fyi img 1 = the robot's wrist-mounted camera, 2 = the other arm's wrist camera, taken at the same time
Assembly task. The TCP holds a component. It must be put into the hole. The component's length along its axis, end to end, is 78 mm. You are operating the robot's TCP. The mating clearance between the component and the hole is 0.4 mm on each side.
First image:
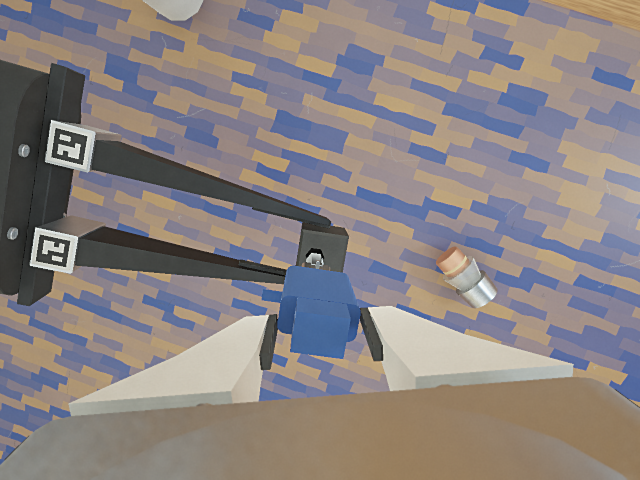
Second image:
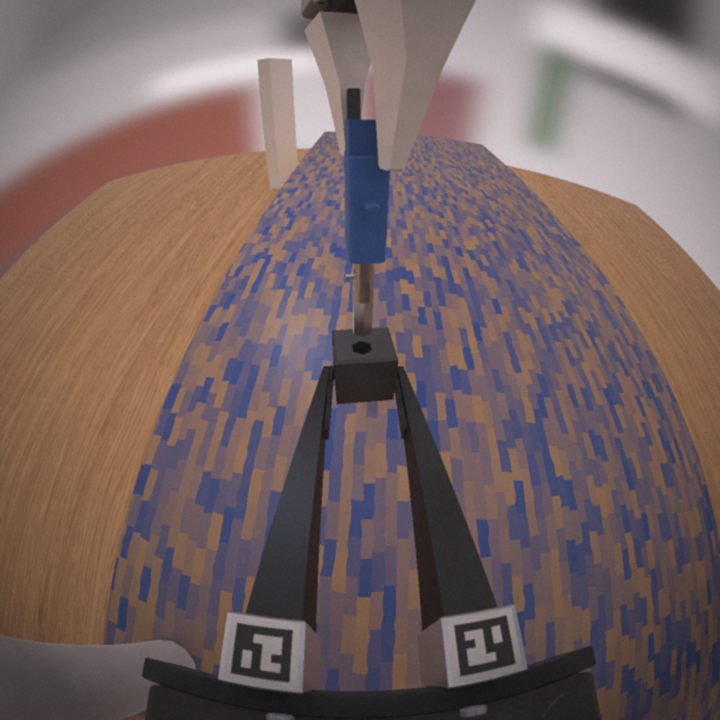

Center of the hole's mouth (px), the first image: [314, 256]
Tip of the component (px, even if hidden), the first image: [314, 260]
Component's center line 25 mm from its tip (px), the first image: [315, 276]
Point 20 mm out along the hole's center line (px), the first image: [315, 268]
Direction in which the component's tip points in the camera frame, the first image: [-0.03, -0.19, 0.98]
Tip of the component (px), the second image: [362, 331]
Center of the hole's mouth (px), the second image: [362, 347]
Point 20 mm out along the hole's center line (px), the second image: [363, 306]
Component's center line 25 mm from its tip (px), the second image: [363, 274]
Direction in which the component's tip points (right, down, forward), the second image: [-0.01, 0.75, 0.67]
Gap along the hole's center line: 8.7 mm
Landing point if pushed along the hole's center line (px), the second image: [361, 348]
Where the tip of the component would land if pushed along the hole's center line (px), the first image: [314, 256]
